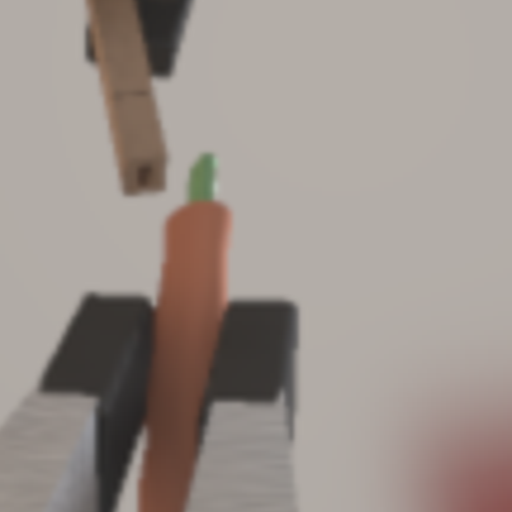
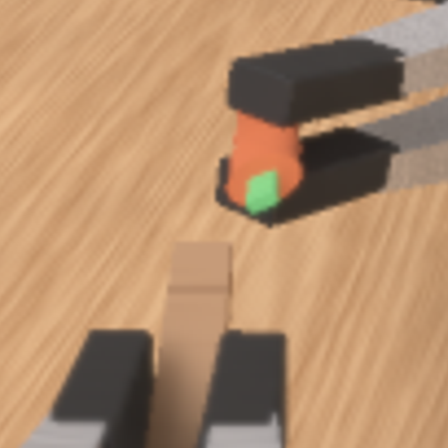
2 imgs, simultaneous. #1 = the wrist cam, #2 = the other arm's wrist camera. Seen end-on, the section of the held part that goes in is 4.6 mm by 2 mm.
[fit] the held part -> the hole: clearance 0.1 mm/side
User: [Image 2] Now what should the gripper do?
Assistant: Swing the held part's rear end 15.8 degrees toward the viewer, pivoting on its leading end. Roll it 22.6 degrees anticlockwise, as seen from its rear end. Move the held part 0.76 cm to the left and 0.70 cm away from the viewer. Then slide it straight in.

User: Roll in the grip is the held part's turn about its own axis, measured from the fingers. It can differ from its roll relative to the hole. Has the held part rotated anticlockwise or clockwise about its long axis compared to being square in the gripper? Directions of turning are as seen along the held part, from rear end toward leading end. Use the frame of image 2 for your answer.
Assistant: clockwise
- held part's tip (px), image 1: [203, 162]
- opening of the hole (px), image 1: [145, 176]
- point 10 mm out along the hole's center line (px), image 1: [159, 241]
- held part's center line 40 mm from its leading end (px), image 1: [177, 462]
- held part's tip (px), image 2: [262, 202]
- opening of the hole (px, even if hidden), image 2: [203, 257]
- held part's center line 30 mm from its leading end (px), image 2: [266, 135]
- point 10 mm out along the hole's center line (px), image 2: [208, 214]
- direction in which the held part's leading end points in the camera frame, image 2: [0.02, 0.31, -0.95]
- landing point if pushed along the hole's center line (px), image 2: [261, 223]
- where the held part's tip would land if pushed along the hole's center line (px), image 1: [196, 131]
